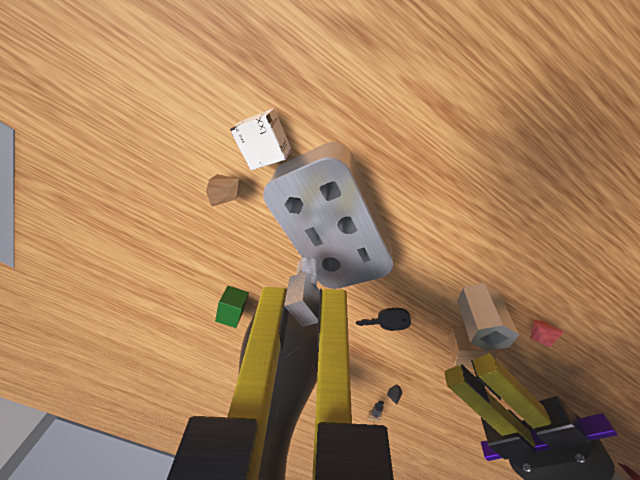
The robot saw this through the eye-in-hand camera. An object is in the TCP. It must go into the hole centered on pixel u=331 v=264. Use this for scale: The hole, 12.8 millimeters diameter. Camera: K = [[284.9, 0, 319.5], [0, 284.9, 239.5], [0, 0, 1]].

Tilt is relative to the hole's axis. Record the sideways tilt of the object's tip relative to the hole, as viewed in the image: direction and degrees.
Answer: Left, 5°

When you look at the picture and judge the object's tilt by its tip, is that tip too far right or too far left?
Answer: The tip is too far left.

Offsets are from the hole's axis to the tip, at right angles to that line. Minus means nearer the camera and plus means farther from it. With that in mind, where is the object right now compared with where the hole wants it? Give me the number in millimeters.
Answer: -11.8 mm

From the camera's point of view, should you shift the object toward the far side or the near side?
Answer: The far side

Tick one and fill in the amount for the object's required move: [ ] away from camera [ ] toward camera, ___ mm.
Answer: Away from camera, 11.8 mm

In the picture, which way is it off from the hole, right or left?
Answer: left
